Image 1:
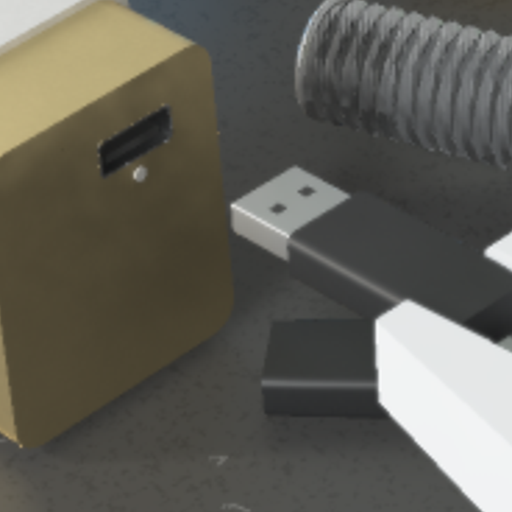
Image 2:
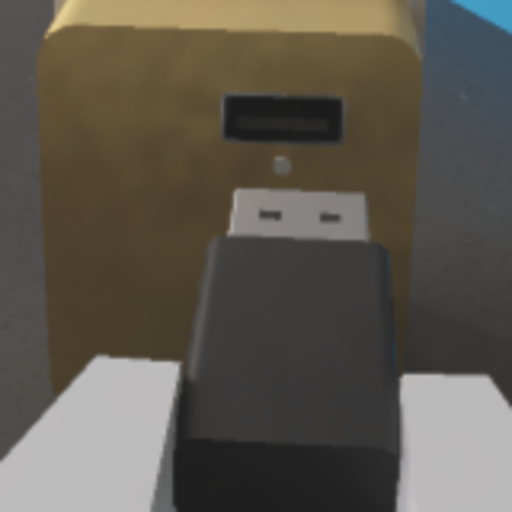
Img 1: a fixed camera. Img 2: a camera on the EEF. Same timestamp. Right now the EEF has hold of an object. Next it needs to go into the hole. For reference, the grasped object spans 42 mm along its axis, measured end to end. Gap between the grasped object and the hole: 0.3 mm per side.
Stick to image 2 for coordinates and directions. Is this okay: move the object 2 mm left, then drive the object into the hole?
Yes. It's already straight, so go ahead.
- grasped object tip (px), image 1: (263, 197)
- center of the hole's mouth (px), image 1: (135, 141)
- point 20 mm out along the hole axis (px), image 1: (236, 196)
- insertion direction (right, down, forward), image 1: [-0.72, -0.36, 0.60]
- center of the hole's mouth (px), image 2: (283, 119)
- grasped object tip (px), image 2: (300, 212)
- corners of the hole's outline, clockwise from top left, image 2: (224, 95), (343, 98), (341, 143), (224, 139)
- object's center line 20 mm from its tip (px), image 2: (294, 319)
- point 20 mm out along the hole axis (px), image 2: (276, 197)
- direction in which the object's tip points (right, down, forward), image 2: [0.06, -0.22, 0.97]
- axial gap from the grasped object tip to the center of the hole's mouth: 23 mm
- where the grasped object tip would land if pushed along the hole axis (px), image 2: (305, 120)
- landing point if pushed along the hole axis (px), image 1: (148, 134)
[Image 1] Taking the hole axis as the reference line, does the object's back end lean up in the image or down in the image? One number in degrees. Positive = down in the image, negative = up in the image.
0
